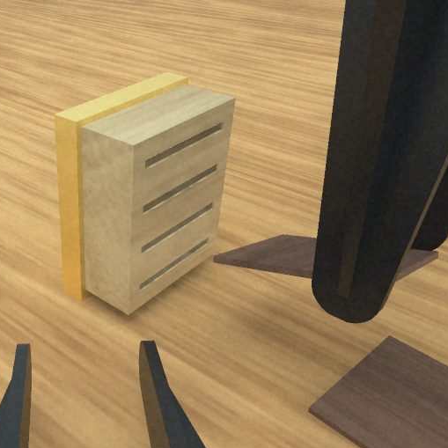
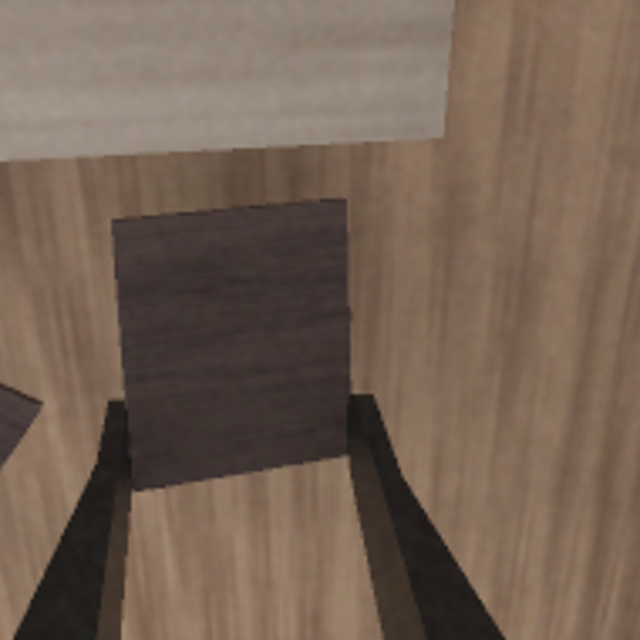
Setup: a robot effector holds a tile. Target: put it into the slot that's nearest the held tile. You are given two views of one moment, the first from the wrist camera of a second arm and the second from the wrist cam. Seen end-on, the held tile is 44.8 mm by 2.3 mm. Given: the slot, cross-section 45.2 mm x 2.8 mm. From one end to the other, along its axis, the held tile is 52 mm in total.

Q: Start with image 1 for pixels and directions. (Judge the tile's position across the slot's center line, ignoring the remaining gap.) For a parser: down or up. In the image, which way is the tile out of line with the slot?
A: up
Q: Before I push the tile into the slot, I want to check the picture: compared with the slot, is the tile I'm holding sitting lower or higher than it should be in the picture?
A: higher
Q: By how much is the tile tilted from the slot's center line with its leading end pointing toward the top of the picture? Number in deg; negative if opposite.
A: -14
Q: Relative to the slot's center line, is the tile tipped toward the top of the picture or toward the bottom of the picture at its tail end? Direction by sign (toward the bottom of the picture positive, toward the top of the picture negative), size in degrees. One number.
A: -14
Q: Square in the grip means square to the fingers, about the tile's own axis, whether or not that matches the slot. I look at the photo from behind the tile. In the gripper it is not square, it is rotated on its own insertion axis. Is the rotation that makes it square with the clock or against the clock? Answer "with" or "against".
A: against
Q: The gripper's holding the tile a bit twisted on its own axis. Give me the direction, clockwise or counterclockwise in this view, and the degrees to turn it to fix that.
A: Counterclockwise, 15°
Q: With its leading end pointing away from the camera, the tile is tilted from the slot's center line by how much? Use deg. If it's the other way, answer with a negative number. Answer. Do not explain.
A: 10
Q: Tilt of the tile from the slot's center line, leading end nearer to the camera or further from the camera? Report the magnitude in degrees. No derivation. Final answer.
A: 10° further
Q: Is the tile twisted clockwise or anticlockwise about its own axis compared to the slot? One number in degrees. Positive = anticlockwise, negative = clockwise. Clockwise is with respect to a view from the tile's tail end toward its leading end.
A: -14
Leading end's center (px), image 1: (250, 247)
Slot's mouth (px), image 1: (179, 226)
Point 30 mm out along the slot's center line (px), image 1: (248, 257)
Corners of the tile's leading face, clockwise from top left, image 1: (213, 255), (282, 234), (282, 240), (213, 262)
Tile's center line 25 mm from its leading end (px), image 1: (319, 256)
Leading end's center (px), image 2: (232, 208)
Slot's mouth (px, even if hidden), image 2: (210, 52)
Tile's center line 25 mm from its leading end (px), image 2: (238, 338)
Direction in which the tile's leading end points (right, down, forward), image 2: [-0.05, -0.98, -0.20]
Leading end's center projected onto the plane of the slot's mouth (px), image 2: (226, 55)
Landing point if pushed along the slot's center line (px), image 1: (183, 219)
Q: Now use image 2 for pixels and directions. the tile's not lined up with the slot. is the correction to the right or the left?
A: to the left
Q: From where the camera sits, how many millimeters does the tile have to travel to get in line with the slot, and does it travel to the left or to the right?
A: 2.6 mm, to the left
